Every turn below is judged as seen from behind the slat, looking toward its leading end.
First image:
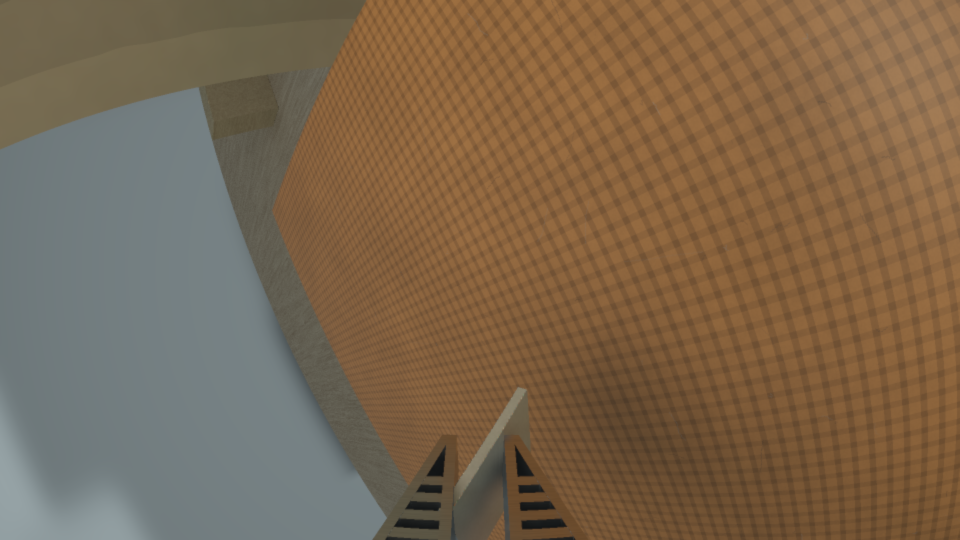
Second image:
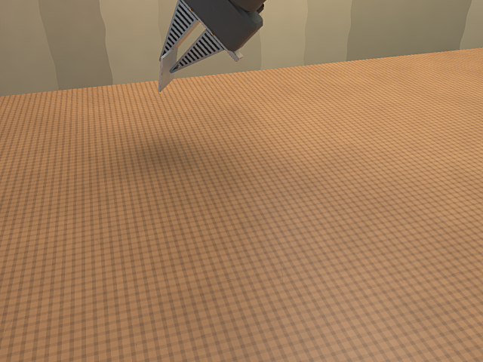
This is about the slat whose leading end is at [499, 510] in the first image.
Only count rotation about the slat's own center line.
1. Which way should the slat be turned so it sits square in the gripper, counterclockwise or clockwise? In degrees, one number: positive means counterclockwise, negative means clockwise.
29

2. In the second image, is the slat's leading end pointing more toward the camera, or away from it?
Toward

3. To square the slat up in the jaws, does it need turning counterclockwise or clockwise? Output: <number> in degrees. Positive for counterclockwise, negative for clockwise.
29
